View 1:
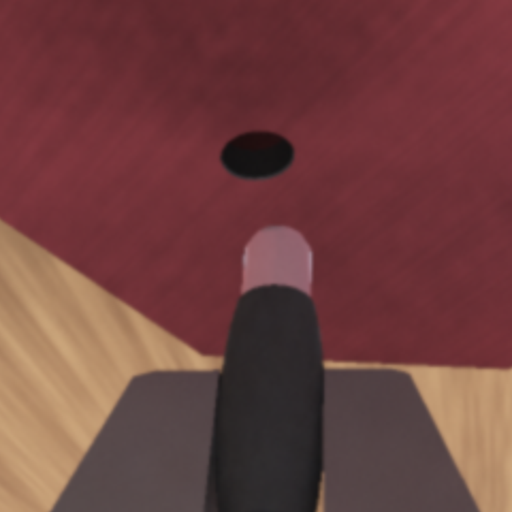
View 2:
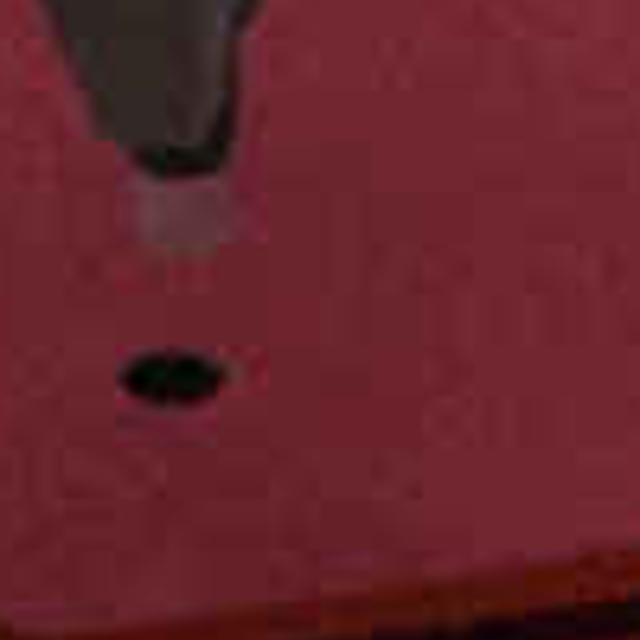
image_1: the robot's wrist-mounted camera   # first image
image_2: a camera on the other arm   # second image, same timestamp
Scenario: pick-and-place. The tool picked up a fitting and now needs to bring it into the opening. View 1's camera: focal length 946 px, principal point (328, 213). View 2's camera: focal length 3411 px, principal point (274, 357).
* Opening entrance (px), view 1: (257, 156)
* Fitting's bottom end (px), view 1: (278, 242)
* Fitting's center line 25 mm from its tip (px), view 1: (268, 486)
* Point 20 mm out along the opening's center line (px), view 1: (272, 324)
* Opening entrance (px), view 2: (172, 377)
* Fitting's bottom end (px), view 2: (190, 243)
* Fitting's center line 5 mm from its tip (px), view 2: (184, 184)
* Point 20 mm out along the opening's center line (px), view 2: (175, 129)
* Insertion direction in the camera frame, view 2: [-0.02, 0.85, 0.52]
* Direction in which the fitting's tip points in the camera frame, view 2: [0.06, 0.80, 0.60]
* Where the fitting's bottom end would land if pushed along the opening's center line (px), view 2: (188, 370)
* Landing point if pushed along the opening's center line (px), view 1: (270, 161)

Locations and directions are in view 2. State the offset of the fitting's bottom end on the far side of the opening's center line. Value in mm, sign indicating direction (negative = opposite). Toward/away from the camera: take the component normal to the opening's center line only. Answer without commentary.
1

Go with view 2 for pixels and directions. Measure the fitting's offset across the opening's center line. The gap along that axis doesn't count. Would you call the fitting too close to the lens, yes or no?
No

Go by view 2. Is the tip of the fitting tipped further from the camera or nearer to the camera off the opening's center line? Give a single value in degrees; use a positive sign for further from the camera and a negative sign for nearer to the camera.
5

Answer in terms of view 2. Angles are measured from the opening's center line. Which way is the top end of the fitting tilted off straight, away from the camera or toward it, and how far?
Toward the camera, 5 degrees

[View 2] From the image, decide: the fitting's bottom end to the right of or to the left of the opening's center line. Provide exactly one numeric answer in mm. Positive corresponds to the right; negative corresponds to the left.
1

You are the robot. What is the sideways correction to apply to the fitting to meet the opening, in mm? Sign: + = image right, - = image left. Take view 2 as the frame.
-1 mm

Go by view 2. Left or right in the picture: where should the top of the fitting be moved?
Right
